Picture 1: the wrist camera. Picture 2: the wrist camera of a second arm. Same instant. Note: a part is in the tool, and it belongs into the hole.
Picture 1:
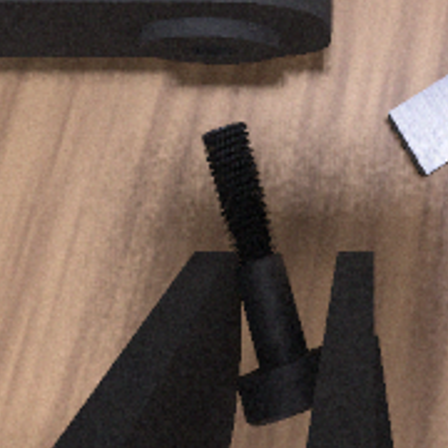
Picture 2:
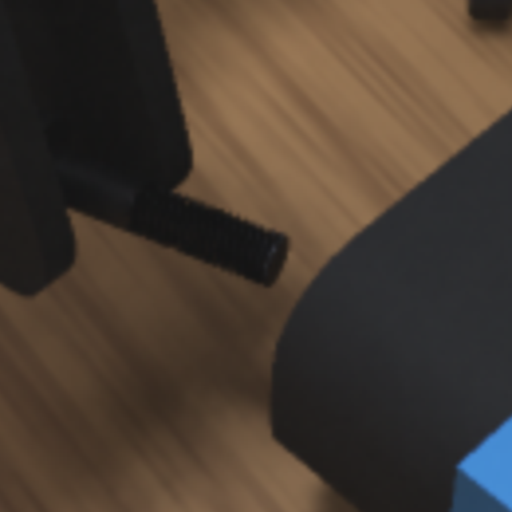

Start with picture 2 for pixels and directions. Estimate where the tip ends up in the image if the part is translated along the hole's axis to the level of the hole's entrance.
[347, 316]
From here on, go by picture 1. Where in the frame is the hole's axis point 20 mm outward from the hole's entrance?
[198, 219]
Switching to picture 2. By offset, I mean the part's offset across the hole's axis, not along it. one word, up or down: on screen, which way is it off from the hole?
down
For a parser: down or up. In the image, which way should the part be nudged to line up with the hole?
up
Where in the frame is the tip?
[278, 261]
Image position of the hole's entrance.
[361, 297]
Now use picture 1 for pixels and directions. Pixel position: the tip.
[223, 129]
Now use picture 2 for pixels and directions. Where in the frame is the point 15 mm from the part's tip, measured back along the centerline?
[146, 209]
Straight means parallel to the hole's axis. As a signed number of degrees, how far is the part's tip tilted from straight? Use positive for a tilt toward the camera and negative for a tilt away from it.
-9.0°
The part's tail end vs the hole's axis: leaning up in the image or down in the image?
Down
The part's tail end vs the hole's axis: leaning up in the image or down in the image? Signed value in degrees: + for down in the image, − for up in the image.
16.2
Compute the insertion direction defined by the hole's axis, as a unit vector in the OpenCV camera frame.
[0.70, 0.56, -0.45]
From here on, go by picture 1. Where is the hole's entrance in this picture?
[210, 51]
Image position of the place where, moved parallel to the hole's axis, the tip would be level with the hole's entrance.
[228, 53]
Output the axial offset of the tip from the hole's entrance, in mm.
9.5
